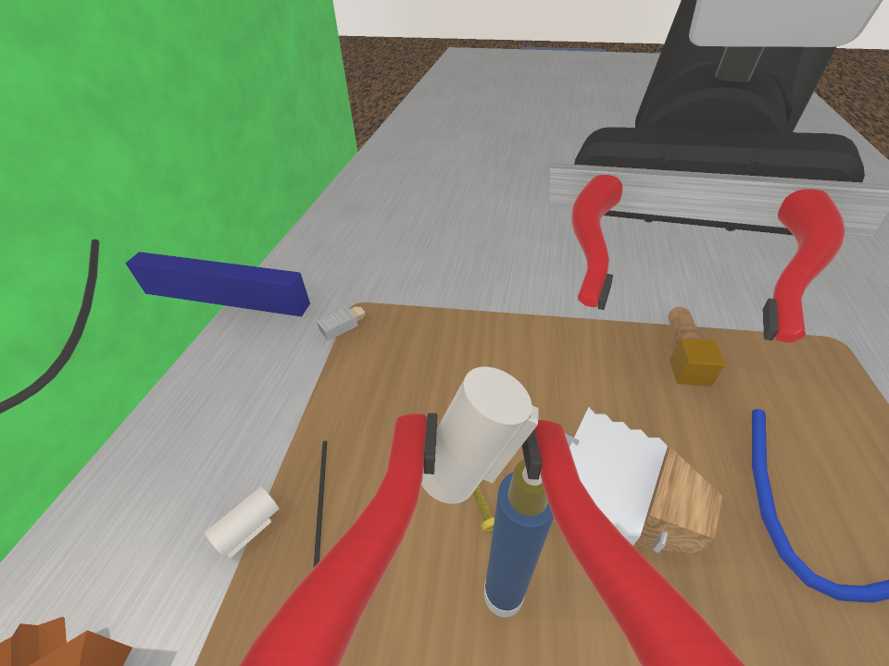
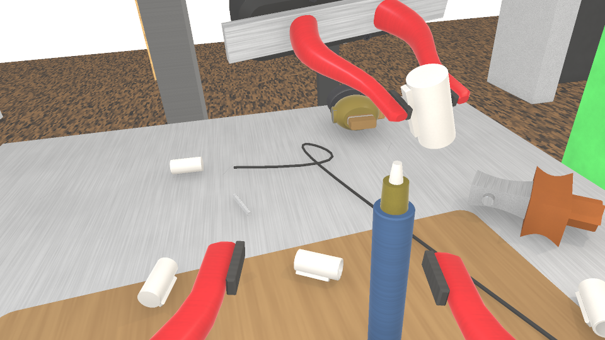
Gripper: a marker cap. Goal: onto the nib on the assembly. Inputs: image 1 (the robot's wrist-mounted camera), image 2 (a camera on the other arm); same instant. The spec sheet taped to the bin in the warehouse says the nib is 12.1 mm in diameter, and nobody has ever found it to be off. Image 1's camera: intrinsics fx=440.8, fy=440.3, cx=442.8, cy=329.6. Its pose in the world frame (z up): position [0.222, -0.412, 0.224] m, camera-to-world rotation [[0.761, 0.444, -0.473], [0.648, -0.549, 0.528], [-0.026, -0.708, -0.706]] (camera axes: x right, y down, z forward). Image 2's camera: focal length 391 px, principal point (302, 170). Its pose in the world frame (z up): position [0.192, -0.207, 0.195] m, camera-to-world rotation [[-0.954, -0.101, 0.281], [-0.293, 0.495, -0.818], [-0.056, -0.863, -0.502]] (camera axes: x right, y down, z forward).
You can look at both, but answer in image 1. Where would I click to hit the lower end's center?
(446, 475)
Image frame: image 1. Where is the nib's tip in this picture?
(537, 459)
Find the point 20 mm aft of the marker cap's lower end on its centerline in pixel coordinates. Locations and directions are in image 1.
(476, 428)
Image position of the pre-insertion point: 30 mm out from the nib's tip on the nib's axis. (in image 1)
(553, 392)
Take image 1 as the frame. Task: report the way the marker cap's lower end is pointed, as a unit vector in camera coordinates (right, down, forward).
[-0.33, 0.73, 0.60]
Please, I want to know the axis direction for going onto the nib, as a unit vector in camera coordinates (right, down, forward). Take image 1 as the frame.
[0.03, 0.71, 0.71]
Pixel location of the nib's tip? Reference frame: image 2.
(397, 162)
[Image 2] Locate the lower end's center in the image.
(436, 136)
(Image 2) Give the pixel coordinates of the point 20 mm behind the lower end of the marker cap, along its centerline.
(430, 101)
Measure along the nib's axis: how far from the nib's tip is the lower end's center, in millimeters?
3 mm
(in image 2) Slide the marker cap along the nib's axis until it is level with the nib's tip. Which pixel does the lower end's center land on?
(435, 144)
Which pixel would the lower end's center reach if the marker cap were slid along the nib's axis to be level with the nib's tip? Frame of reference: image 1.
(446, 481)
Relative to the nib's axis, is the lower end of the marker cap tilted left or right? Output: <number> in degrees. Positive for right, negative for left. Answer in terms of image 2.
12
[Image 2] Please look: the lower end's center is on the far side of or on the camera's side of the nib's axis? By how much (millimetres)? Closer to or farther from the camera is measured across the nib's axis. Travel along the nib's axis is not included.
20 mm to the far side
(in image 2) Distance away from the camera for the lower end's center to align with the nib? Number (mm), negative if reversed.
-20
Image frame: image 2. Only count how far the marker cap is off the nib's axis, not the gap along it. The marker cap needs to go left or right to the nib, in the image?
Left
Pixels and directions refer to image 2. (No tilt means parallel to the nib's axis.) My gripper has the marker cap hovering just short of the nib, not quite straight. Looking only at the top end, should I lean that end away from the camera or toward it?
Away from the camera.
